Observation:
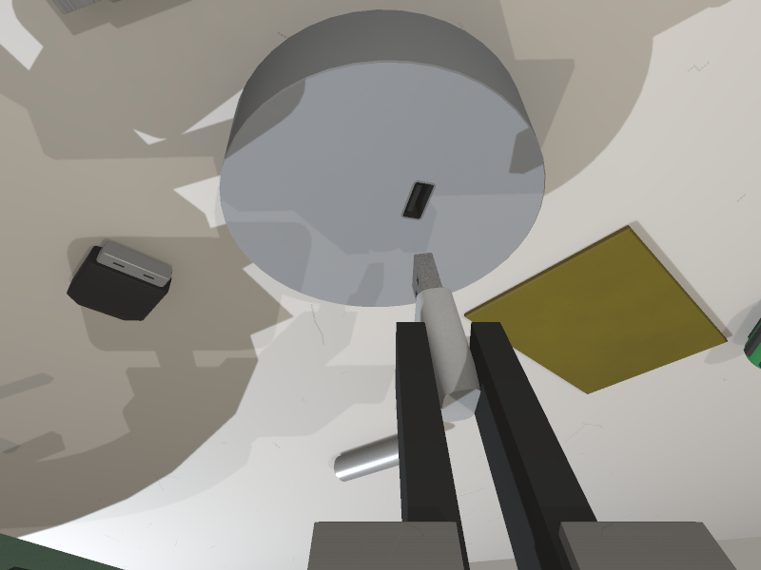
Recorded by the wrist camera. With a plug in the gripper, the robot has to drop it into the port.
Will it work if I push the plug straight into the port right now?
No. Tilt the plug's tail end 6 degrees left, pivoting on its tip. Turn it 14 degrees clockwise, as seen from its tail end. Move the plug 0.0013 m right and 0.0033 m closer to the camera. Then push it straight in.

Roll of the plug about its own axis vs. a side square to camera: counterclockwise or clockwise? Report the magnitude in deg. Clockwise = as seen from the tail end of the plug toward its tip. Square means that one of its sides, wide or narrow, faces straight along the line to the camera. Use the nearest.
14 degrees clockwise
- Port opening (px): [417, 201]
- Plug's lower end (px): [421, 269]
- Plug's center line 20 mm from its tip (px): [439, 333]
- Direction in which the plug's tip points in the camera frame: [-0.15, -0.75, 0.64]
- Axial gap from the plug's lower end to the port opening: 0.0215 m
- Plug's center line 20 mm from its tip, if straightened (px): [429, 336]
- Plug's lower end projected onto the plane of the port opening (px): [414, 210]
